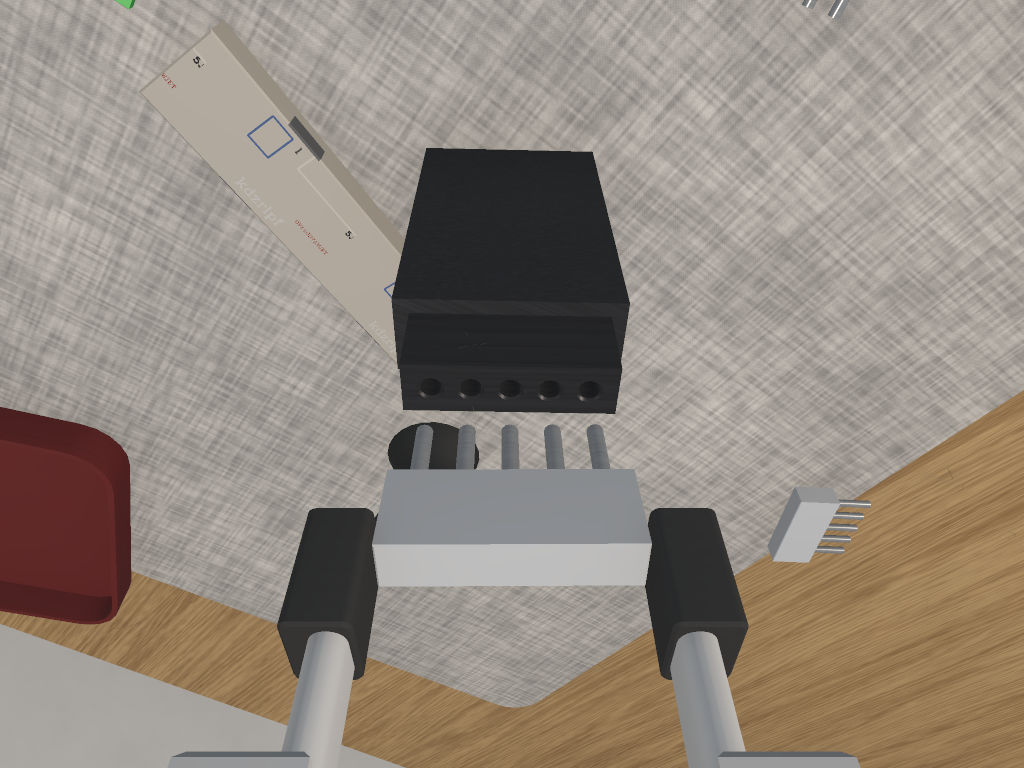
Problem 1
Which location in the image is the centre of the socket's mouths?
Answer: [510, 389]
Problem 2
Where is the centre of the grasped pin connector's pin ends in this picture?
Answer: [509, 431]
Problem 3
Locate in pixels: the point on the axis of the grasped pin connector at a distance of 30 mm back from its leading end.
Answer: [511, 550]
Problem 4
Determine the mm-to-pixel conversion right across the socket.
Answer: 5.0
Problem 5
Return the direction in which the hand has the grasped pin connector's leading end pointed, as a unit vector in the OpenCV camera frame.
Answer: [-0.01, -0.55, 0.83]
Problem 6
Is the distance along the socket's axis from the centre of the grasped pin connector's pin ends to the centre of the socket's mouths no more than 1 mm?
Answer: no
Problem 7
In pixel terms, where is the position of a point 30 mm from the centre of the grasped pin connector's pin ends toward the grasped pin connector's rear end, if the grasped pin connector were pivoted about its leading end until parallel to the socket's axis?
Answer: [510, 562]
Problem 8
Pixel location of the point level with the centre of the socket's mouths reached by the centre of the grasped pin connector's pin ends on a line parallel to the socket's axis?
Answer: [509, 390]
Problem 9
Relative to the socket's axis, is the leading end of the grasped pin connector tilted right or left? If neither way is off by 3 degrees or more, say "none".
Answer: none
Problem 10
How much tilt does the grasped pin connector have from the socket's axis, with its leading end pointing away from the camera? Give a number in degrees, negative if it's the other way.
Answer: 6
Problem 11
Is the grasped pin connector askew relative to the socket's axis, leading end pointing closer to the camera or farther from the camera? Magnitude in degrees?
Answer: farther, 6 degrees
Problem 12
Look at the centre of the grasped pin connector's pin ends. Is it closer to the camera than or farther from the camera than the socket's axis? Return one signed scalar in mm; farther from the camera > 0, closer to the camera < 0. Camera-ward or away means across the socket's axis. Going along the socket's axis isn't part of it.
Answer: 0.0
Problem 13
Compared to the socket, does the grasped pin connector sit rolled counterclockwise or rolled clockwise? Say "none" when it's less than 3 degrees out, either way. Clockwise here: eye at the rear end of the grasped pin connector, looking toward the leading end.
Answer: none
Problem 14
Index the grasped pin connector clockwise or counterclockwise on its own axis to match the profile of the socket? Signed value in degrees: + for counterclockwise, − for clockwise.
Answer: -1
